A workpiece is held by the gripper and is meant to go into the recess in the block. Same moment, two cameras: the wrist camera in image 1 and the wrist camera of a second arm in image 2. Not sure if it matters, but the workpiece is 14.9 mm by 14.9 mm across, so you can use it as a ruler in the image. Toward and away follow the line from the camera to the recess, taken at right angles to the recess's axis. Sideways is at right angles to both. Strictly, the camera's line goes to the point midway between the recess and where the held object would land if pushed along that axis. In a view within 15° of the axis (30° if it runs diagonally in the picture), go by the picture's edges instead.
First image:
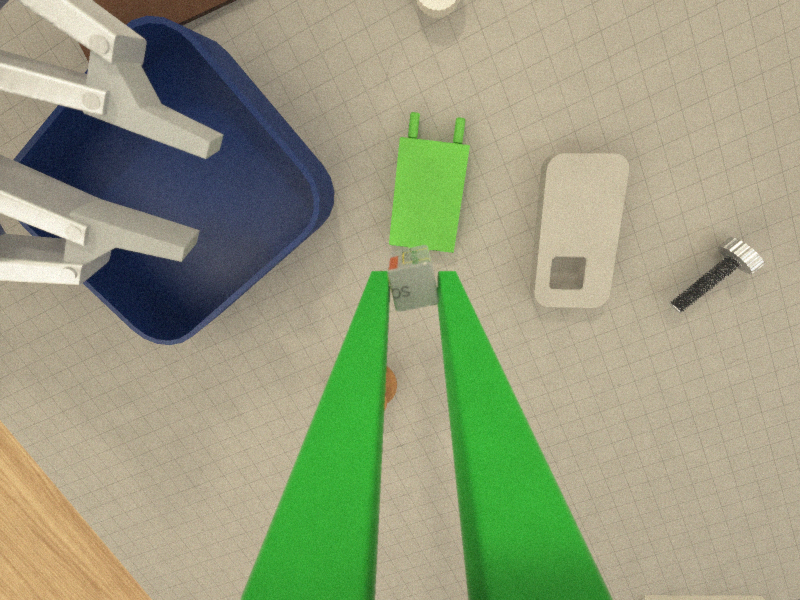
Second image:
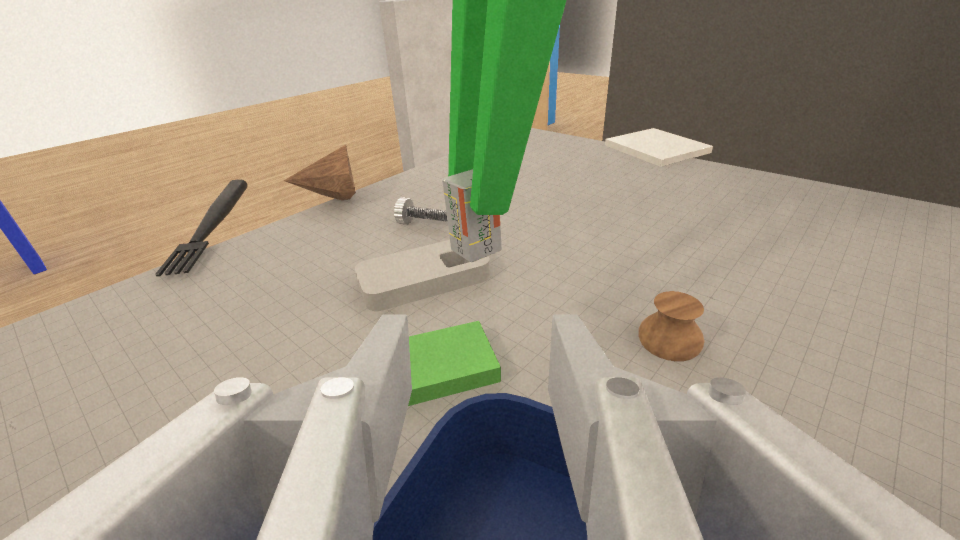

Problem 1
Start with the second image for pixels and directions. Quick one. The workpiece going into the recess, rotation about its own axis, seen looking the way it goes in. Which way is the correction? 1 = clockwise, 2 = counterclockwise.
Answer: 1
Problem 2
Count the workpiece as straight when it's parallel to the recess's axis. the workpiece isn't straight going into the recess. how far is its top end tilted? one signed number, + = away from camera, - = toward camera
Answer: +3.0°
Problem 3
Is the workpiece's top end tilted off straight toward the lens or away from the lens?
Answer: Away from the lens, 3.0 degrees.
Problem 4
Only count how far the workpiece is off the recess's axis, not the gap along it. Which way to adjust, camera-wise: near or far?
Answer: Far.
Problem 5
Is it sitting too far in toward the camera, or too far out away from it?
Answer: Too far in toward the camera
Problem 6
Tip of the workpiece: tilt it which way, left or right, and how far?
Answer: 1.8° to the left
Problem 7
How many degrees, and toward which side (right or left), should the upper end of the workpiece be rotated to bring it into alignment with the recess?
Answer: 1.8° to the right
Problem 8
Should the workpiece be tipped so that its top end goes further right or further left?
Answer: right
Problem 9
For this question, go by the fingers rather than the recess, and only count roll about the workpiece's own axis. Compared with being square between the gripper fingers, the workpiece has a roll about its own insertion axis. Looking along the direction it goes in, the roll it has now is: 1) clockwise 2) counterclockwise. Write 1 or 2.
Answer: 2
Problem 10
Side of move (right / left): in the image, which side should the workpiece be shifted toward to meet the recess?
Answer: Left
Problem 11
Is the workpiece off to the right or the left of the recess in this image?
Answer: The right
